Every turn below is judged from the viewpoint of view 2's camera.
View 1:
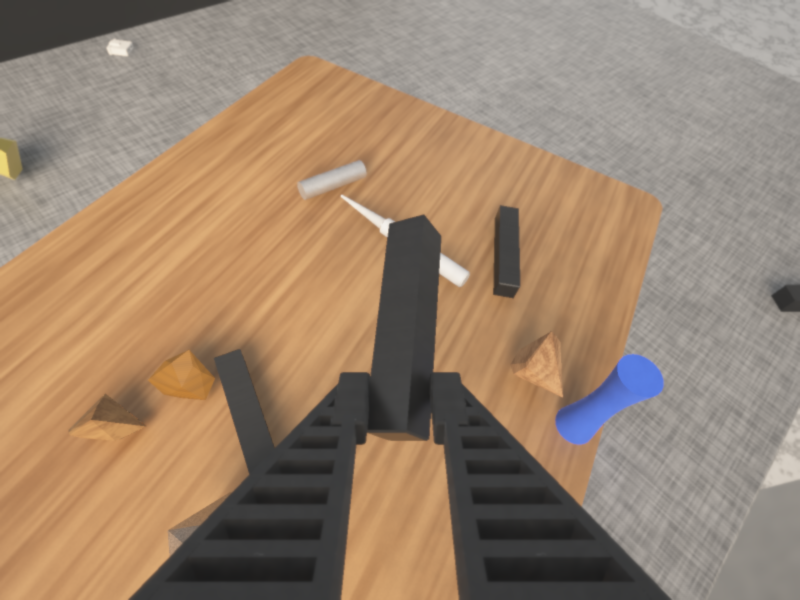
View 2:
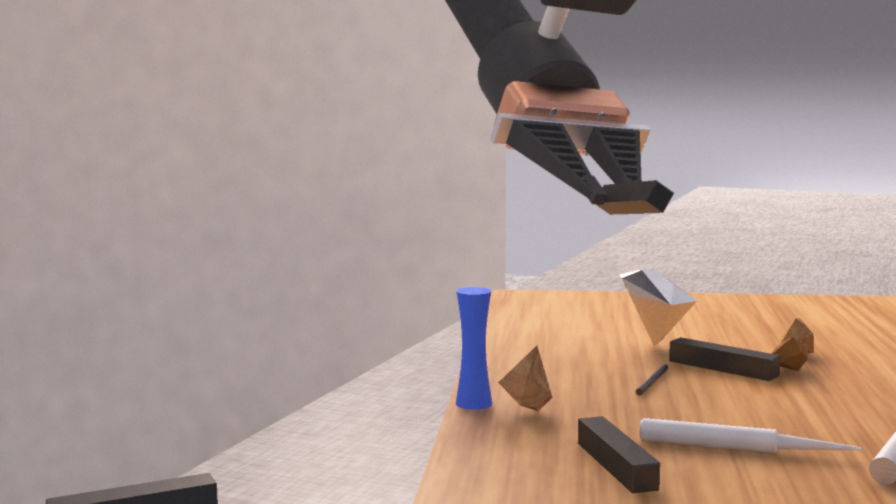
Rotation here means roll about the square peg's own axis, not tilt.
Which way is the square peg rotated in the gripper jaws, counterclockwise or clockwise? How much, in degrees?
clockwise, 30 deg

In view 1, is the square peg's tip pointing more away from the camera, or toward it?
away

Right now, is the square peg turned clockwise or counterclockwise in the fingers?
clockwise
